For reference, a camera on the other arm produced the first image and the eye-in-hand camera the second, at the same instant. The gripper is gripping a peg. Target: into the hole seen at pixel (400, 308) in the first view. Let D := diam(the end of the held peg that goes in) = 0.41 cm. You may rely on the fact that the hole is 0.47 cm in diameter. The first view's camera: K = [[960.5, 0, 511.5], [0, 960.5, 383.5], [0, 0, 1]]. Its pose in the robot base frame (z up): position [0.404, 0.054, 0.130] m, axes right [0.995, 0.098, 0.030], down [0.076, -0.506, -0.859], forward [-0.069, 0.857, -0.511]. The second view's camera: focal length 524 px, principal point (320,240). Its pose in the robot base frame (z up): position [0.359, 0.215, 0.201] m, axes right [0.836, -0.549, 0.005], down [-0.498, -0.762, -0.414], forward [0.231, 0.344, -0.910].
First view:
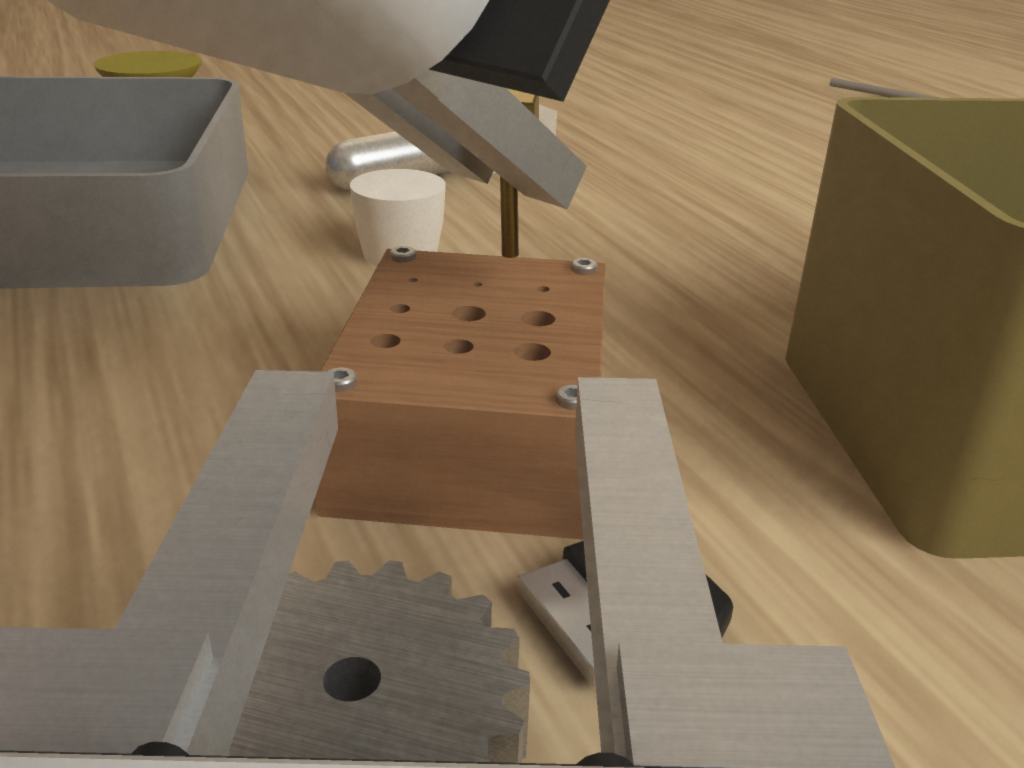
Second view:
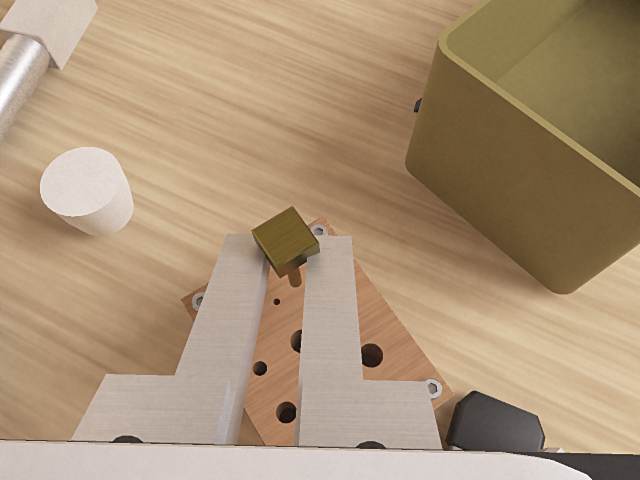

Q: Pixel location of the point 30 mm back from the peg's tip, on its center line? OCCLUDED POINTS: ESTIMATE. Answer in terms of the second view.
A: (287,246)

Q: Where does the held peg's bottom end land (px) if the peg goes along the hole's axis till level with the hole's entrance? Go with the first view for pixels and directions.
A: (509,286)

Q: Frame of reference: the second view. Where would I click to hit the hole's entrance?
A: (259,368)

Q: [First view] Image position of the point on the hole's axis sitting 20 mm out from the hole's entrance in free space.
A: (397,227)

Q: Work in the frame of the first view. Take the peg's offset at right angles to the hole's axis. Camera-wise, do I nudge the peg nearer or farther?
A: nearer

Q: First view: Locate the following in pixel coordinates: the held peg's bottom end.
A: (510,254)

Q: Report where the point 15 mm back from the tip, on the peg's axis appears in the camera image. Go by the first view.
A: (509,194)

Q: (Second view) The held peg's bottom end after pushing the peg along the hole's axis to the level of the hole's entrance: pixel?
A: (296,290)

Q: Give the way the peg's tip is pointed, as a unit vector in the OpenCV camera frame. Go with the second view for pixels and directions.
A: [0.03, 0.39, 0.92]

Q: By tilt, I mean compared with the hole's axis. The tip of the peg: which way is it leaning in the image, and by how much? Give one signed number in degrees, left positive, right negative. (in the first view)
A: -3°

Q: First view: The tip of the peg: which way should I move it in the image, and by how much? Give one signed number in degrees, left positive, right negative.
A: 3°

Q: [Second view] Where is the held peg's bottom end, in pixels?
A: (295,281)

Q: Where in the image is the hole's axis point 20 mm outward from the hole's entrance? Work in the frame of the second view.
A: (252,355)

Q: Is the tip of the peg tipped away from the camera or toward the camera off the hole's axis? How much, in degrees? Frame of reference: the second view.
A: Away, 1°

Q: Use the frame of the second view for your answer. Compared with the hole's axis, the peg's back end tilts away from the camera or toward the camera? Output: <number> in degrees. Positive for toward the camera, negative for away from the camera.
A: 1

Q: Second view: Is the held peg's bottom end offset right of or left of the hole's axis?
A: Right

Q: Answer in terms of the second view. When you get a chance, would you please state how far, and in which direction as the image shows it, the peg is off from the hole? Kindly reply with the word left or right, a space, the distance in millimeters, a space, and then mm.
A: right 18.0 mm

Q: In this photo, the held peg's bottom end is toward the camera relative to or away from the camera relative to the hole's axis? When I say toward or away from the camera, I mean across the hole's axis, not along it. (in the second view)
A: Away

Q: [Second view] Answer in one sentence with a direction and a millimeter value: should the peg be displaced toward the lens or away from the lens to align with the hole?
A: It should be displaced 22.4 mm toward the lens.
